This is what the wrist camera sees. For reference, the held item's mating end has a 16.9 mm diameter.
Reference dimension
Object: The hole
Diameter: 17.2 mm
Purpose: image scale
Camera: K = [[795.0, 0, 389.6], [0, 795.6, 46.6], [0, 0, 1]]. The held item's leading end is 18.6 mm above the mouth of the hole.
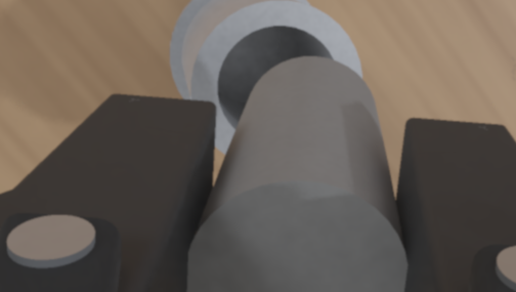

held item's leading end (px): [311, 117]
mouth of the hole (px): [279, 86]
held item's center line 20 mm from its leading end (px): [304, 203]
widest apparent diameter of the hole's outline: 123 px
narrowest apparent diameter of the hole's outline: 118 px
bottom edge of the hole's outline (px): [280, 145]
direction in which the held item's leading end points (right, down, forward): [-0.06, -0.32, 0.94]
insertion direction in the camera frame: [-0.29, -0.12, 0.95]
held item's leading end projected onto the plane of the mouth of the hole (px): [286, 90]
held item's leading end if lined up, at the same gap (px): [303, 112]

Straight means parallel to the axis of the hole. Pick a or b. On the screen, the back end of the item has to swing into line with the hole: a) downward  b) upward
b

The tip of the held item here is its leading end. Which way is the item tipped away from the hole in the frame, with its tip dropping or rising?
rising

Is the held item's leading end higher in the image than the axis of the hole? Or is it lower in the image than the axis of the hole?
lower

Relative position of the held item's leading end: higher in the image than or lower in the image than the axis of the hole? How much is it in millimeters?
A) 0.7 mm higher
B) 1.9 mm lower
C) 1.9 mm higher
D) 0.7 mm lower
D

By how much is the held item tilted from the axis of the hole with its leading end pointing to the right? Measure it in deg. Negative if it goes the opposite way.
13
